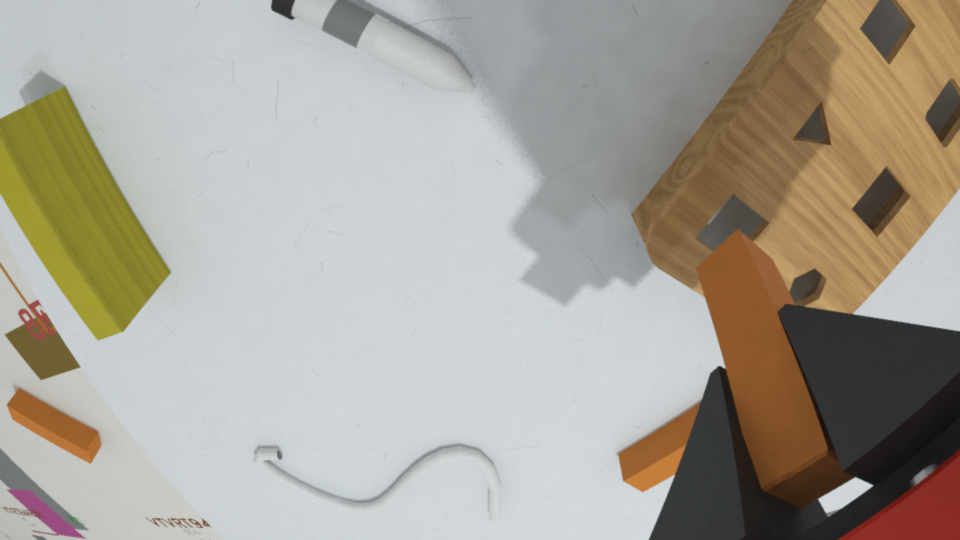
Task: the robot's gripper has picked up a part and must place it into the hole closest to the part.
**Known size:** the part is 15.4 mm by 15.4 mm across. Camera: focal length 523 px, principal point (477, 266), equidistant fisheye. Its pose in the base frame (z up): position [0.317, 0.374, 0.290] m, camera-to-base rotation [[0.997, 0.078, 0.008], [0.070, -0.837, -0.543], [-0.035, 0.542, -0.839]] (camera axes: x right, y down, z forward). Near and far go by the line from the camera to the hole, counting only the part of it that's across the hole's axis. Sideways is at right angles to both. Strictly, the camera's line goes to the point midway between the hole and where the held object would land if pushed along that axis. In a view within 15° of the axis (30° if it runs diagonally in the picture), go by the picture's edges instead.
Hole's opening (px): (732, 230)
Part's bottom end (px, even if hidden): (734, 262)
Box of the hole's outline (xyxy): [694, 193, 769, 265]
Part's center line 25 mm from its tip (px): (761, 328)
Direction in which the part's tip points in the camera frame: [0.12, -0.60, 0.79]
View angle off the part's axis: 41°
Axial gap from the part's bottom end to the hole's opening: 14 mm
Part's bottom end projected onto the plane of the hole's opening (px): (716, 234)
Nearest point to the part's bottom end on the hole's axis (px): (752, 257)
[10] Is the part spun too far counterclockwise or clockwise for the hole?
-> Clockwise
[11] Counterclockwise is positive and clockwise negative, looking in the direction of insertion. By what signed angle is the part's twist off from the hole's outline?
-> -2°
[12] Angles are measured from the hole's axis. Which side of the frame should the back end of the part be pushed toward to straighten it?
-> Right
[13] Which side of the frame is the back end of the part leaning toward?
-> Left
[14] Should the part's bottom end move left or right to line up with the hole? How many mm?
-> Right, 5 mm
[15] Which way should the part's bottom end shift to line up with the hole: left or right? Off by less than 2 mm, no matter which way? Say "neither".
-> Right
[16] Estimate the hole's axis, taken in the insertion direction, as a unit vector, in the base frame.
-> [0.00, 0.00, -1.00]
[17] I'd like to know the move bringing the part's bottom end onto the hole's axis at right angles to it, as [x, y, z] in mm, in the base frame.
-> [4.9, 2.0, 0.0]
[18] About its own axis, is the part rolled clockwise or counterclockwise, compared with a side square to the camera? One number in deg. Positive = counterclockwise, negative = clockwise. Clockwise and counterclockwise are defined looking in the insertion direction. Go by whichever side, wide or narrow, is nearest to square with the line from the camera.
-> 22
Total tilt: 7°
